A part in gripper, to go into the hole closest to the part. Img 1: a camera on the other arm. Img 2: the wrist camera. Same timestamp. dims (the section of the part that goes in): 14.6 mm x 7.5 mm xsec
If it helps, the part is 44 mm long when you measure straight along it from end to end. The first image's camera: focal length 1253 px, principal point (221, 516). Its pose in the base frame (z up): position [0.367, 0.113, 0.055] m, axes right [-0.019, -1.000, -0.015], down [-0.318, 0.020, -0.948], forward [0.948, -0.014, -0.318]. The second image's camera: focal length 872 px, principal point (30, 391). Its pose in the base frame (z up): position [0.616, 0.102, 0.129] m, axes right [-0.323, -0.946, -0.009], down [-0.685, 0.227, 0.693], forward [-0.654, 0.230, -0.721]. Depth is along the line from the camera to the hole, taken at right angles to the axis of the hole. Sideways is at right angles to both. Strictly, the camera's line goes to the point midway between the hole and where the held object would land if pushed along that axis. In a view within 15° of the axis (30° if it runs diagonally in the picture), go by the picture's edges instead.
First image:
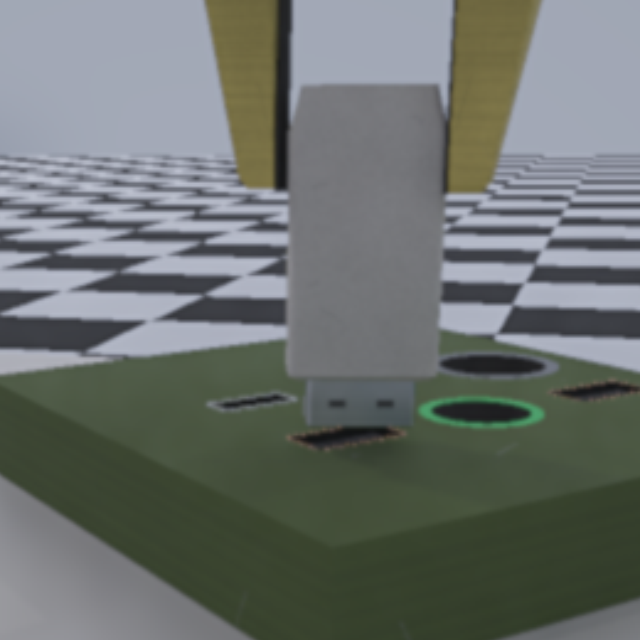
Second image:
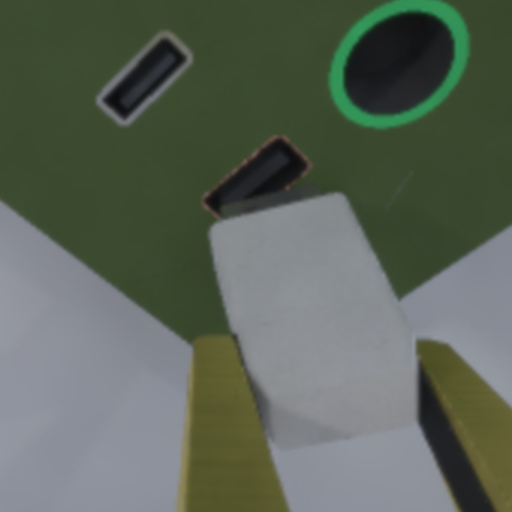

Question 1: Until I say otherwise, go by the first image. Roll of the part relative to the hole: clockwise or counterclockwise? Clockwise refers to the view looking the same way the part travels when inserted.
Clockwise
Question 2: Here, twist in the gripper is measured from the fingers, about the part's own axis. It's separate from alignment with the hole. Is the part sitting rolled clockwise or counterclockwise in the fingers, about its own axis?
Counterclockwise
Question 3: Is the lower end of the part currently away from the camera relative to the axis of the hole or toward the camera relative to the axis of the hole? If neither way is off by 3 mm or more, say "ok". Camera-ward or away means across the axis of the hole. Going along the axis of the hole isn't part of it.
Toward
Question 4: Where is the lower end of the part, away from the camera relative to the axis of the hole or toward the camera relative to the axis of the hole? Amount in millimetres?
4 mm toward
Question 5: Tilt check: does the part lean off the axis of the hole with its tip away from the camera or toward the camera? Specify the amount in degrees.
0.6° toward
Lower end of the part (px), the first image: (358, 420)
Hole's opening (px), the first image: (346, 435)
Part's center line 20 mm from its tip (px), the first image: (362, 274)
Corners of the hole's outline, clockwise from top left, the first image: (286, 437), (372, 422), (406, 434), (319, 450)
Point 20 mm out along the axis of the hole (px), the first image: (349, 293)
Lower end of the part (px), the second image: (270, 213)
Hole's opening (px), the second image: (255, 183)
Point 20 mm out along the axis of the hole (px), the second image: (281, 259)
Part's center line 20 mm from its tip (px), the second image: (298, 291)
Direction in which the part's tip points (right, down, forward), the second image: [0.00, -0.68, 0.73]
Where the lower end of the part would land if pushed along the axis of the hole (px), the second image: (266, 202)
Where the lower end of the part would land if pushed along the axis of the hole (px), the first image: (357, 442)
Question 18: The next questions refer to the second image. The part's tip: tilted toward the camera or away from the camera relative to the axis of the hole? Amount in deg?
0.4° away
